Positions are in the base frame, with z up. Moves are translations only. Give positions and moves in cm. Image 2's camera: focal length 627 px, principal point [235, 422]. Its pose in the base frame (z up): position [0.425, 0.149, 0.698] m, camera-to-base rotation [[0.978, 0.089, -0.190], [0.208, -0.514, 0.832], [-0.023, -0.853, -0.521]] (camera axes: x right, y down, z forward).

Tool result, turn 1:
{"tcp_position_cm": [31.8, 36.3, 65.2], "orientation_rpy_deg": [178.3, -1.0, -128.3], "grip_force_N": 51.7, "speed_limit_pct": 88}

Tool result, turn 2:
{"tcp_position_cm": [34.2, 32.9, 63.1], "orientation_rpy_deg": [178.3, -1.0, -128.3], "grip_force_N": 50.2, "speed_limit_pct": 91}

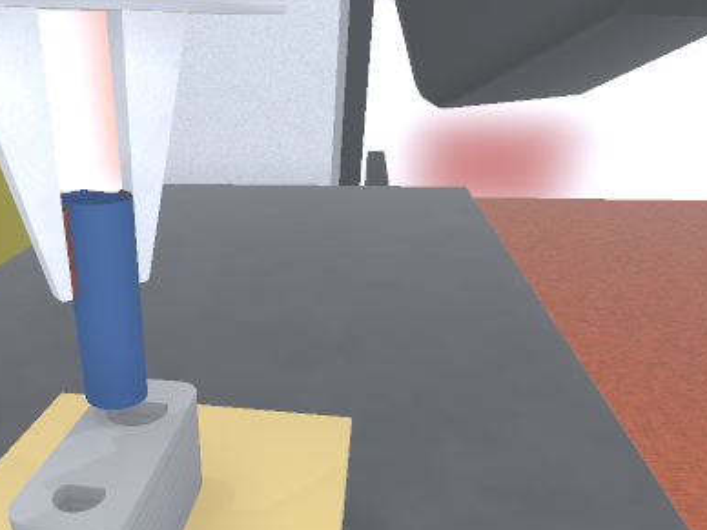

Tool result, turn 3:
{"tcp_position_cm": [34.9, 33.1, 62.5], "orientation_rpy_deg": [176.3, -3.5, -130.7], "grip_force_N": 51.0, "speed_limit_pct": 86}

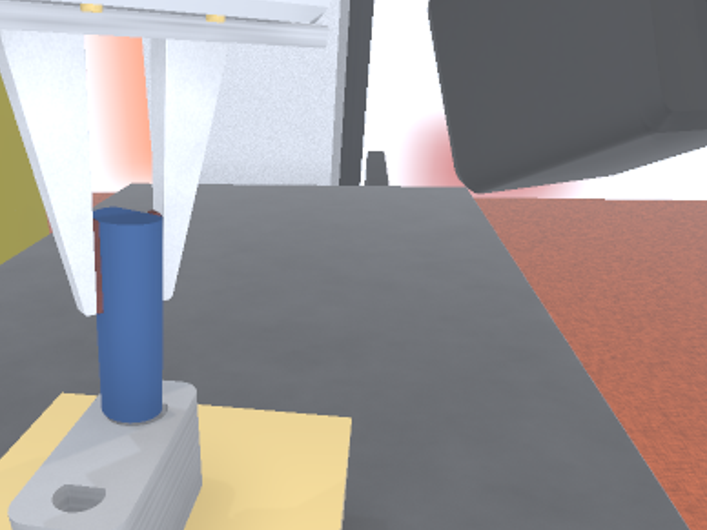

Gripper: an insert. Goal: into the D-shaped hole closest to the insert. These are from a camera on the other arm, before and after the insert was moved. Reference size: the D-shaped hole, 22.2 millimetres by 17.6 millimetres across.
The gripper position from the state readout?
[34.9, 33.1, 62.5]
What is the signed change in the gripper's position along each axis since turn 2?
[0.7, 0.2, -0.6]
